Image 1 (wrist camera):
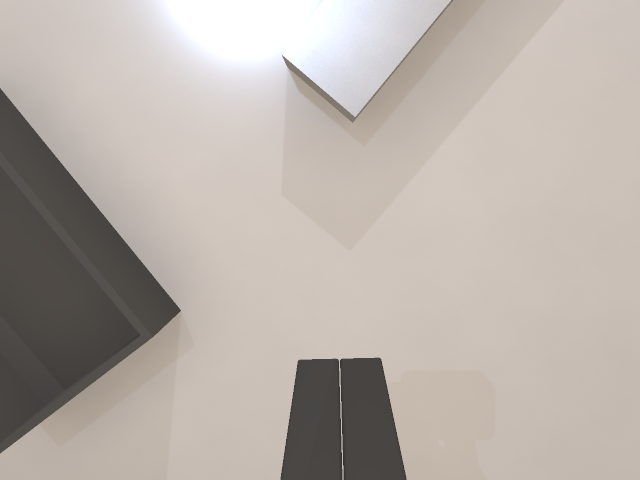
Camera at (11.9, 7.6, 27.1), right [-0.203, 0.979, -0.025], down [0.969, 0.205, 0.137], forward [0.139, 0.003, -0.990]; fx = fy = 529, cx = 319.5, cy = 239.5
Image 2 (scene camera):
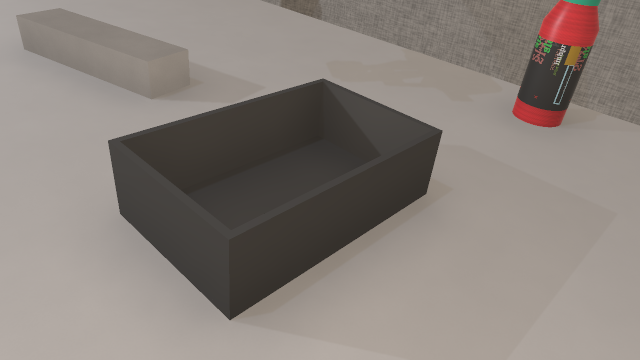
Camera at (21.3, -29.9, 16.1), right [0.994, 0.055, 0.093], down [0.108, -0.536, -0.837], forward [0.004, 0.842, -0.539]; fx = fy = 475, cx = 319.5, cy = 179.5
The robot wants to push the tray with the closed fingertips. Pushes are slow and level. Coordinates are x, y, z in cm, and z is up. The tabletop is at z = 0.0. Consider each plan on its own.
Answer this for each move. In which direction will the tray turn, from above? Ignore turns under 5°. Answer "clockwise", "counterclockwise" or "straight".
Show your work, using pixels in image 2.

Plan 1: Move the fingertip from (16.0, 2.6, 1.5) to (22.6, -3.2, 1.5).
Center of mass: (287, 180)
Path: (253, 102) to (340, 149)
Looking along the push, its line passes 5.3 cm left of the center of mass.
Pushing on the left turns it clockwise.
Answer: clockwise

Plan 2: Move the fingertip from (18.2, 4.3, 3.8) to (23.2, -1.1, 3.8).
Center of mass: (287, 180)
Path: (287, 68) to (355, 104)
Looking along the push, its line passes 7.1 cm left of the center of mass.
Pushing on the left turns it clockwise.
Answer: clockwise
